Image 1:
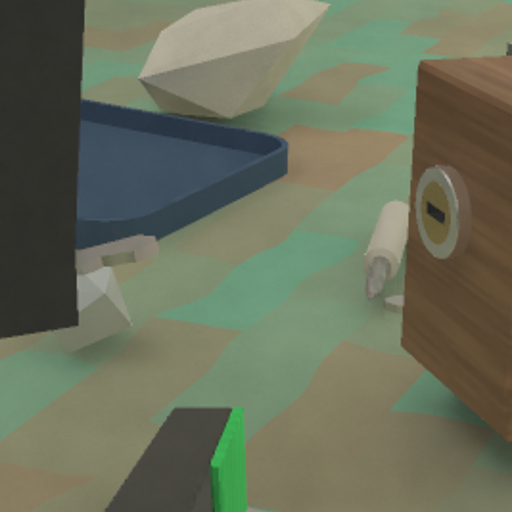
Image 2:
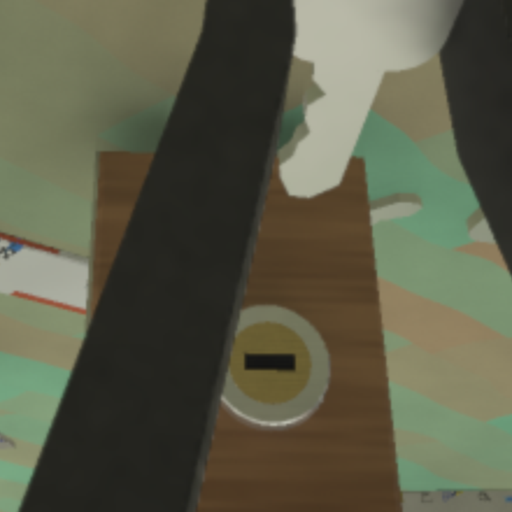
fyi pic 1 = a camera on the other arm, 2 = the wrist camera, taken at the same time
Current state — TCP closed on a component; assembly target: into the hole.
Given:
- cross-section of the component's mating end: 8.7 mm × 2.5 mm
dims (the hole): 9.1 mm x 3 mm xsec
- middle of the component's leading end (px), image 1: (157, 244)
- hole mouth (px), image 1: (435, 213)
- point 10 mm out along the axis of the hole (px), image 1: (396, 217)
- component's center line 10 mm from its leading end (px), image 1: (109, 256)
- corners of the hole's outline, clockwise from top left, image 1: (427, 201), (445, 213), (444, 225), (426, 213)
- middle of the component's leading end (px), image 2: (298, 188)
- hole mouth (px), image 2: (269, 362)
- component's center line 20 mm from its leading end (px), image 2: (339, 77)
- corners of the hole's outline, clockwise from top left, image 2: (243, 353), (294, 354), (295, 371), (244, 369)
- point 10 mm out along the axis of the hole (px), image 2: (274, 342)
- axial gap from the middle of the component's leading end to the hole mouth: 66.5 mm
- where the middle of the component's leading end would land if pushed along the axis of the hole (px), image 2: (258, 363)
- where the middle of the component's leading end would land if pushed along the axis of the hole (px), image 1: (439, 214)

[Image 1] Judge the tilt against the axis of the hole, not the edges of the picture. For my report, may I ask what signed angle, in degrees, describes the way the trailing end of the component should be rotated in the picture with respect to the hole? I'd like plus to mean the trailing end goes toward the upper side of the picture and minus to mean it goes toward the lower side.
+8.9°

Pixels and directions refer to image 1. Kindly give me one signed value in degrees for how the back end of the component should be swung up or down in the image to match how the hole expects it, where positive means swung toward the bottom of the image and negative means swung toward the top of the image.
-8.9°

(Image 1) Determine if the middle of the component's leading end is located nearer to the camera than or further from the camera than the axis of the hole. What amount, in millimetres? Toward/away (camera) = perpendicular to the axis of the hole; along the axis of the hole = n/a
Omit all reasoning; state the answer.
nearer, 2.1 mm

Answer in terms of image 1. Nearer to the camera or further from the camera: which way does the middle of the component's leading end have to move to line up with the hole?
further

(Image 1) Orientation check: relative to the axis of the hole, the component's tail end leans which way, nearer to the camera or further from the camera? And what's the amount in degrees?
further, 12.8°
